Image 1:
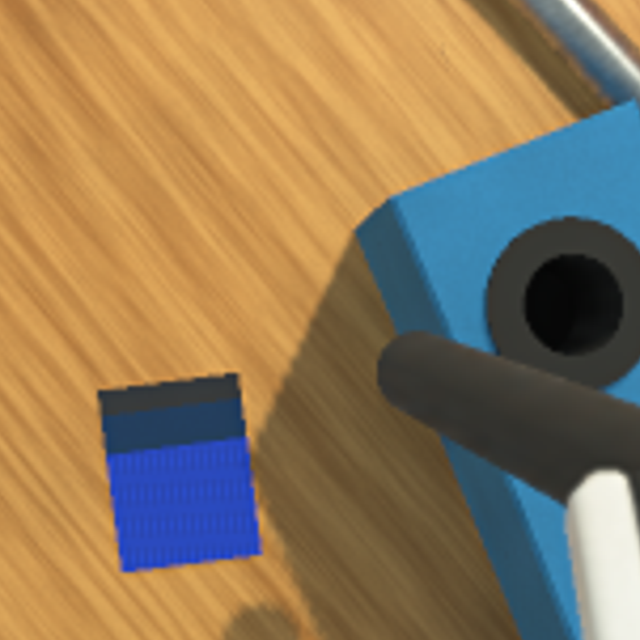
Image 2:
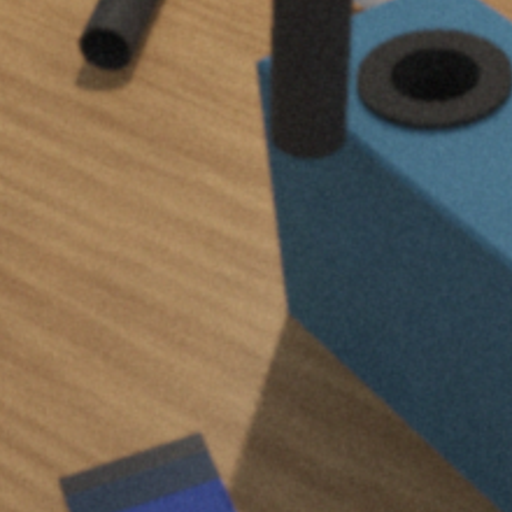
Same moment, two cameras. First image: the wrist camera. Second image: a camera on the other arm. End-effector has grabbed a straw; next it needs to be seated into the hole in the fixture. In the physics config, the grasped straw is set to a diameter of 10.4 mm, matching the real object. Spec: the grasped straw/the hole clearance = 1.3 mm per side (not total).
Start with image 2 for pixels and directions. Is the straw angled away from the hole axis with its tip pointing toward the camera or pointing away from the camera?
away

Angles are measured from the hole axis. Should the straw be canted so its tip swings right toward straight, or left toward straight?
Right

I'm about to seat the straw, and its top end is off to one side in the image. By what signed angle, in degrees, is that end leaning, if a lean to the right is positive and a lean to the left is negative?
6°

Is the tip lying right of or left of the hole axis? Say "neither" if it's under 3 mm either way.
left

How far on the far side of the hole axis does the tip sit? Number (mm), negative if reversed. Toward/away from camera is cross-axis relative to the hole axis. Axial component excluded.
-12.4

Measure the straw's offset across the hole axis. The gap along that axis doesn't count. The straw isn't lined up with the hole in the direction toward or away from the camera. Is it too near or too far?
Too near
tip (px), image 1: [417, 372]
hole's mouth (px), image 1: [573, 304]
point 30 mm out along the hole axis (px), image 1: [630, 294]
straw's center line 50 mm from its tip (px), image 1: [523, 420]
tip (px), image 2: [308, 133]
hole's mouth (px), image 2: [435, 74]
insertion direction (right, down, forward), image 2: [0.00, 0.76, 0.65]
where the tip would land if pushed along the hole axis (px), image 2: [308, 138]
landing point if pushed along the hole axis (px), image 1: [416, 372]

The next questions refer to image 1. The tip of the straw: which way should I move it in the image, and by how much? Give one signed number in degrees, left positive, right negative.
-5°

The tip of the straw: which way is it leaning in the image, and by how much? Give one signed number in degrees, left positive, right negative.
5°
